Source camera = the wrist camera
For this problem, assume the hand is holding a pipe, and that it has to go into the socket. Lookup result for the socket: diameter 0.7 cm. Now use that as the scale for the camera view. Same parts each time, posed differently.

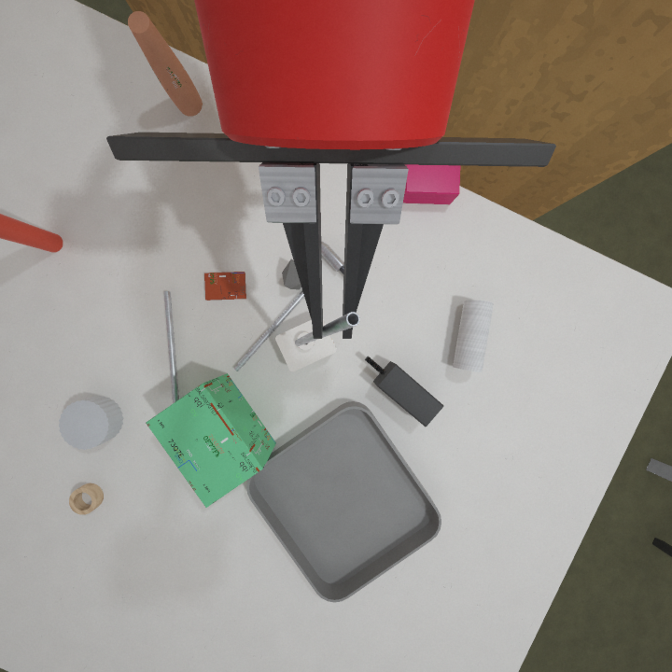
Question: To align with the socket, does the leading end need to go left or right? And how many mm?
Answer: right, 3 mm

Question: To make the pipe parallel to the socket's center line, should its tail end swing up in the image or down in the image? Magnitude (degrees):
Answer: down, 7°

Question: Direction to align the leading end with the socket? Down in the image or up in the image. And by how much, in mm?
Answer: 0 mm

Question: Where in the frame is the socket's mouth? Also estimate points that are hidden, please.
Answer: (305, 341)

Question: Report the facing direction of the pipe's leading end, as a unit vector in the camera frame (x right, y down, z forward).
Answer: [-0.31, 0.10, 0.94]

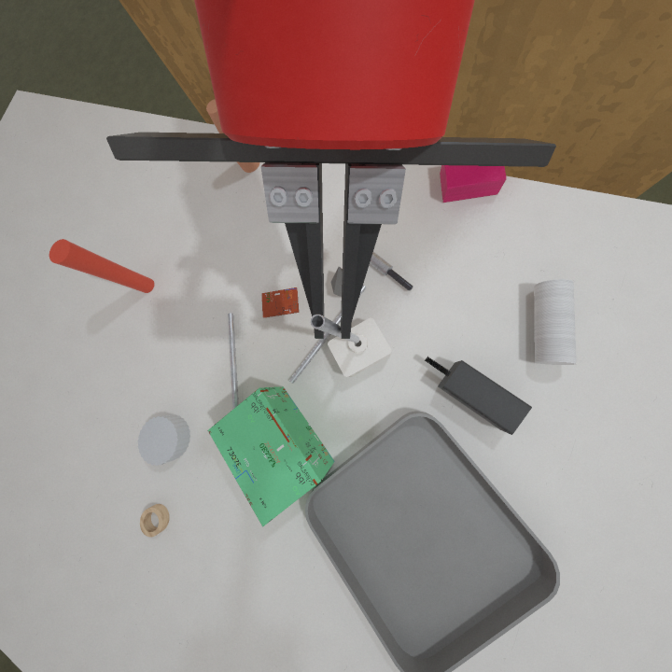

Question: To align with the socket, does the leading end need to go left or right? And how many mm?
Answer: 0 mm

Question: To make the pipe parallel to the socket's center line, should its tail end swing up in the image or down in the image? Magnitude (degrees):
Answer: up, 5°

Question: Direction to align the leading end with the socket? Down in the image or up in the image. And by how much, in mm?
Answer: down, 1 mm

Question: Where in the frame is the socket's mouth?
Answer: (357, 343)

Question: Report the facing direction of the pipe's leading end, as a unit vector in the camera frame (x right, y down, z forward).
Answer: [0.20, 0.07, 0.98]

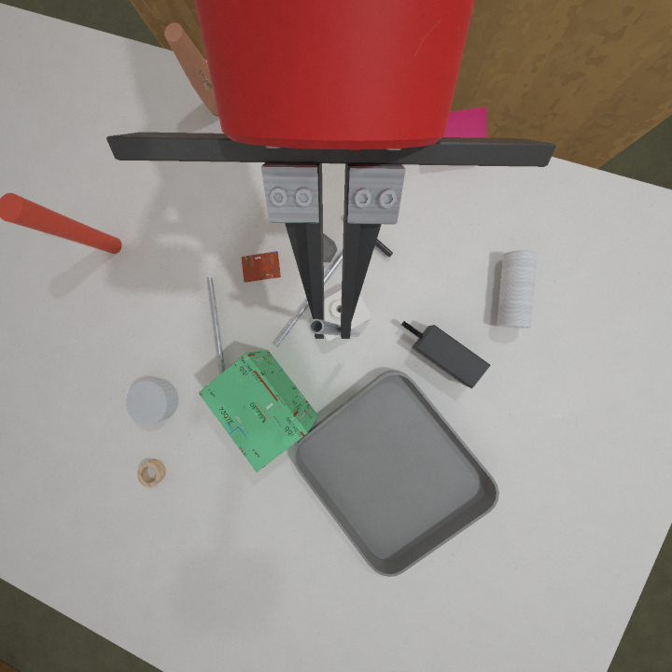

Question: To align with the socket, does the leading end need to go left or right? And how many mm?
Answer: left, 17 mm

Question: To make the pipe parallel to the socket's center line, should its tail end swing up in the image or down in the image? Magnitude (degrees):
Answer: 0°

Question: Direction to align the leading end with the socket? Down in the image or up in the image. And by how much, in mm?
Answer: up, 24 mm

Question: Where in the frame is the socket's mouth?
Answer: (339, 308)

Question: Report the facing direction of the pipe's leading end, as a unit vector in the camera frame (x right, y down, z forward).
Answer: [0.20, 0.01, 0.98]

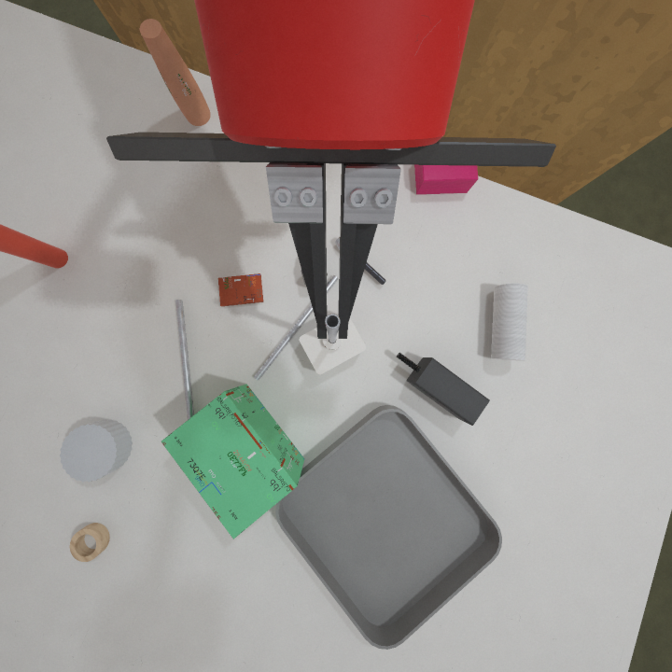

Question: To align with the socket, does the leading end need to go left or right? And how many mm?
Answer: 0 mm

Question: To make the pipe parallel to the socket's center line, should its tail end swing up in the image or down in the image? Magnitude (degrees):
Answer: 0°

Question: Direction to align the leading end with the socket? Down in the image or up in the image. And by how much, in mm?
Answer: 0 mm

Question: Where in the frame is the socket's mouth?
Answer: (332, 339)

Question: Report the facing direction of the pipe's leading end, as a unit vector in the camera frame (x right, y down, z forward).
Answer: [-0.01, 0.07, 1.00]

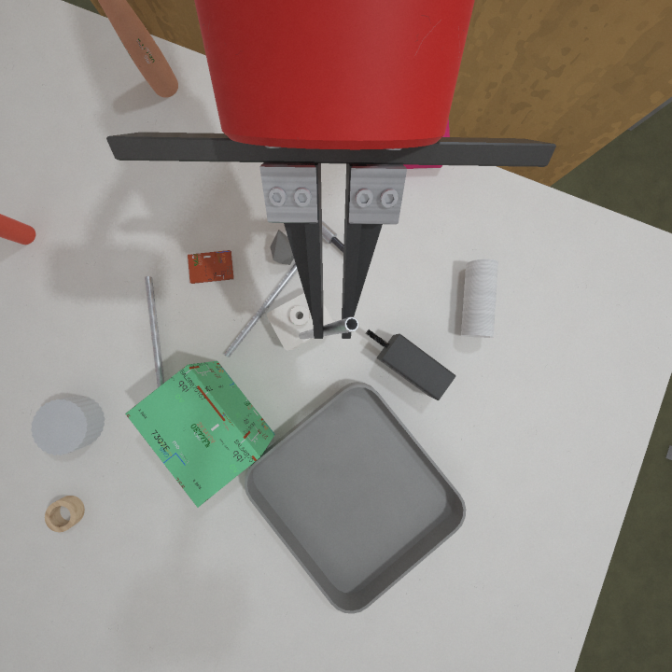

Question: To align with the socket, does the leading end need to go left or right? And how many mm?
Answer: left, 3 mm

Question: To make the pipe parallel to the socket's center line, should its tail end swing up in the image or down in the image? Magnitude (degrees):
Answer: 0°

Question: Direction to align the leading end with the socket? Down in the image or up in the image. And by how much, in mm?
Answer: up, 18 mm

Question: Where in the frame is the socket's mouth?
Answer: (299, 315)

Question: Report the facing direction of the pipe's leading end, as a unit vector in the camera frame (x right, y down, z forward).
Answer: [-0.28, 0.04, 0.96]

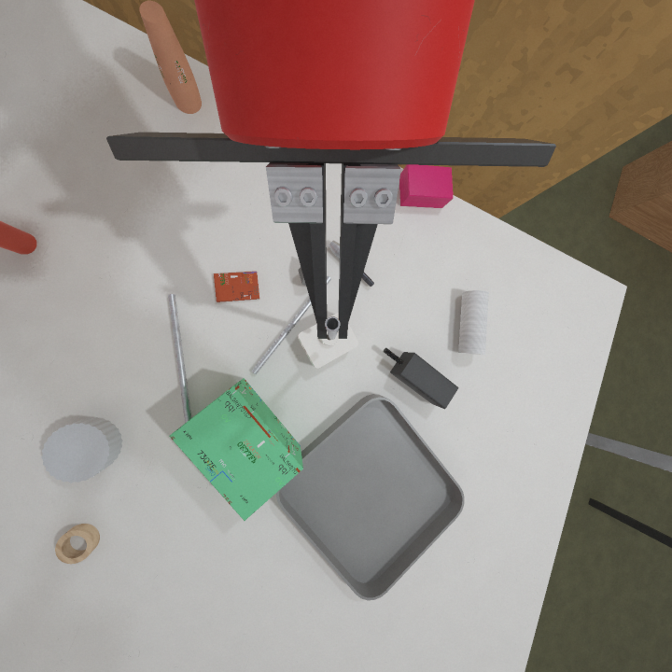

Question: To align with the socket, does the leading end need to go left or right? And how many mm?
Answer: right, 1 mm

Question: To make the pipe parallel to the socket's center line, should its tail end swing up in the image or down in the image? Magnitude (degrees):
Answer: 0°

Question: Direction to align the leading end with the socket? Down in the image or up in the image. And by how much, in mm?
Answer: up, 1 mm

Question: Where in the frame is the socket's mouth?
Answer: (329, 336)

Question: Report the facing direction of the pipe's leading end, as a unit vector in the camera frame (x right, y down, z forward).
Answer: [-0.01, 0.04, 1.00]

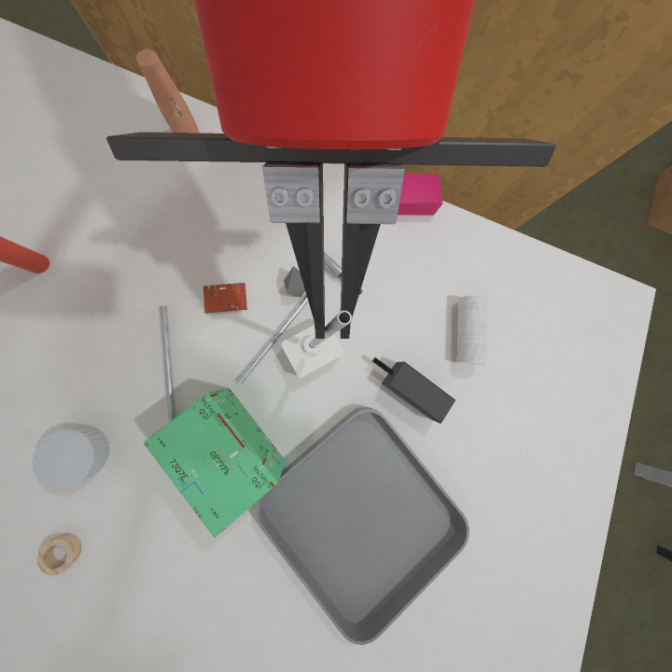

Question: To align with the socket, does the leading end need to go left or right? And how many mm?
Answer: 0 mm

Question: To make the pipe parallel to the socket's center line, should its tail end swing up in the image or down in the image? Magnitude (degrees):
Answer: 0°

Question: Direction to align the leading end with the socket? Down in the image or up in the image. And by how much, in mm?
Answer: up, 1 mm

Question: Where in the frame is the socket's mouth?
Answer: (312, 344)

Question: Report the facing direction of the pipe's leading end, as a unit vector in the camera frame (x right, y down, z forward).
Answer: [-0.18, 0.12, 0.98]
